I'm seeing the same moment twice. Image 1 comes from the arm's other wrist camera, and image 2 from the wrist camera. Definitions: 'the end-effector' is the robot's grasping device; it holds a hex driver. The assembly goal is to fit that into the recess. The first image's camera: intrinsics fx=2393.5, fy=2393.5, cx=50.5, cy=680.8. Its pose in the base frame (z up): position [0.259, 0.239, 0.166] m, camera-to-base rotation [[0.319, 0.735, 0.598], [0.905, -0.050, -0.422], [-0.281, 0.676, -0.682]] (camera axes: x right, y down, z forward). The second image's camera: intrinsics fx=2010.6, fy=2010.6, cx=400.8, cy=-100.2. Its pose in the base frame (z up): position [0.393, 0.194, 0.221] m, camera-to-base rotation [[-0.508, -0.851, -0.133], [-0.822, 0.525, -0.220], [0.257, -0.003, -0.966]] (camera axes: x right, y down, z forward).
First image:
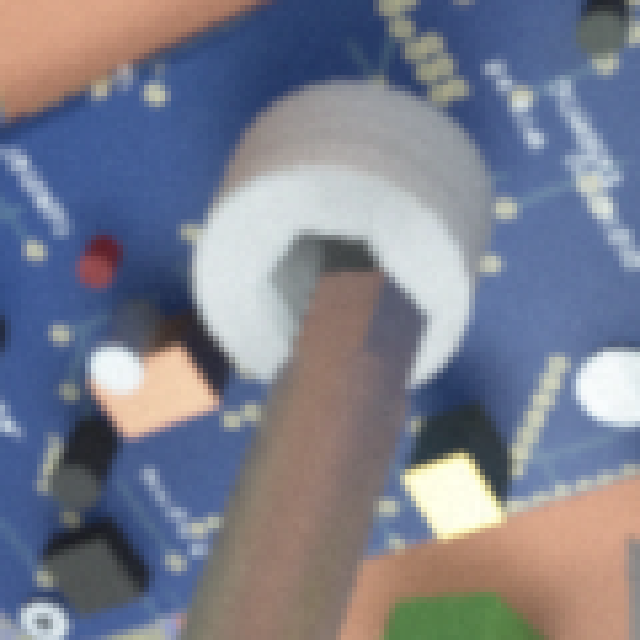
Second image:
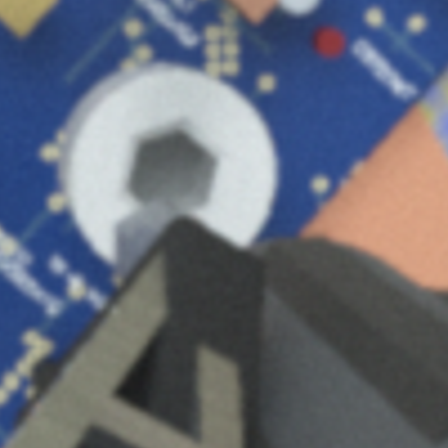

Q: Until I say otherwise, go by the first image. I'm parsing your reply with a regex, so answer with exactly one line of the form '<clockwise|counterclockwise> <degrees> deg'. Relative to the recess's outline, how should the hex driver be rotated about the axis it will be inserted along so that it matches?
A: clockwise 11.6 deg
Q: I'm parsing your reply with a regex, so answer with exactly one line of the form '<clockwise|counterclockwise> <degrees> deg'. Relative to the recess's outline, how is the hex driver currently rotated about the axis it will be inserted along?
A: counterclockwise 11.6 deg
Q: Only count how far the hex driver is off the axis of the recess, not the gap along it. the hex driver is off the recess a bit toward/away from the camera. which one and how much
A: toward, 5 mm
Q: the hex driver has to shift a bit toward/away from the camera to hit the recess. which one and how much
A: away, 5 mm
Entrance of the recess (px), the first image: (328, 291)
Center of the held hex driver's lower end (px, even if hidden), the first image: (366, 316)
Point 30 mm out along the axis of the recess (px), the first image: (238, 542)
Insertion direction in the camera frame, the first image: [0.28, -0.68, 0.68]
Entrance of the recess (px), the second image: (174, 176)
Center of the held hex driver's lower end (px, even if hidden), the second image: (156, 245)
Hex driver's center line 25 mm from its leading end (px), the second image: (196, 292)
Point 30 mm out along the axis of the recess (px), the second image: (224, 221)
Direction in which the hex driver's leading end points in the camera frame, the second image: [-0.26, 0.00, 0.97]
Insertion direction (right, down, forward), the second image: [-0.26, 0.00, 0.97]
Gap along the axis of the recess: 9 mm
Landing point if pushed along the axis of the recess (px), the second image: (144, 231)
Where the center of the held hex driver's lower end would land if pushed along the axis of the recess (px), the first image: (388, 248)
